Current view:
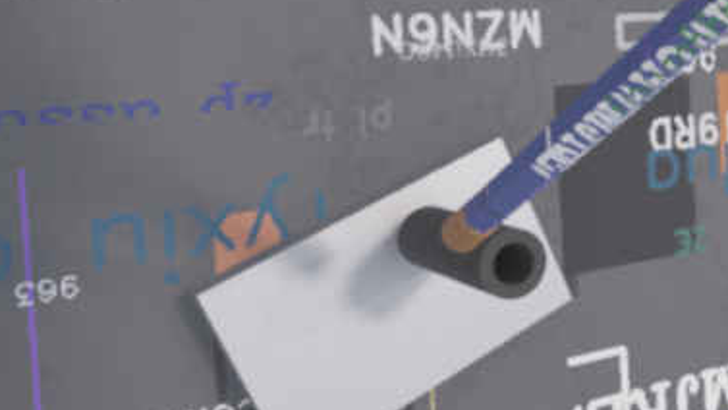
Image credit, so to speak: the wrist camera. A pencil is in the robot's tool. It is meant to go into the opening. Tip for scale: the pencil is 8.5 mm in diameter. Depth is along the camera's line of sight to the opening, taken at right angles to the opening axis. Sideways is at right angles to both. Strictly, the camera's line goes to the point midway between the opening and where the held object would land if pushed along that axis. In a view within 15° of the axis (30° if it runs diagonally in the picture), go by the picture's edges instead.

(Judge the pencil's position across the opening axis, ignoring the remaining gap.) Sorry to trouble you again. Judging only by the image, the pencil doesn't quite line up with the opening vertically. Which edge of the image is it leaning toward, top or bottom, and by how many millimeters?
Top, 3 mm
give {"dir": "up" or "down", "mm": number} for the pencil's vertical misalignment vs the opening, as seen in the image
{"dir": "up", "mm": 3}
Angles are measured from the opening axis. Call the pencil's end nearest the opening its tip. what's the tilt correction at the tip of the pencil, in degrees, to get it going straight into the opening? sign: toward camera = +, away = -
+11.2°
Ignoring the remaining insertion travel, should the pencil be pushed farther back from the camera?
Yes.
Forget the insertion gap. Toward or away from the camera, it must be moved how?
Away from the camera
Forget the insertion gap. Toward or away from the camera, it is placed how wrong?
Too much toward the camera
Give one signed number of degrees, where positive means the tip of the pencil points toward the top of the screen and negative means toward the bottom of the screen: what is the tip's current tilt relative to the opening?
-20.3
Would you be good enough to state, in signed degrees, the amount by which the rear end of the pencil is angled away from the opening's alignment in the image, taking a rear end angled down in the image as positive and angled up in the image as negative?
-20.3°
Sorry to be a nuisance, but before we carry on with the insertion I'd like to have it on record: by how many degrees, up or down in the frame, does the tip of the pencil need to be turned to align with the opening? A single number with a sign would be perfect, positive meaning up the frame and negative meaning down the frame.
+20.3°
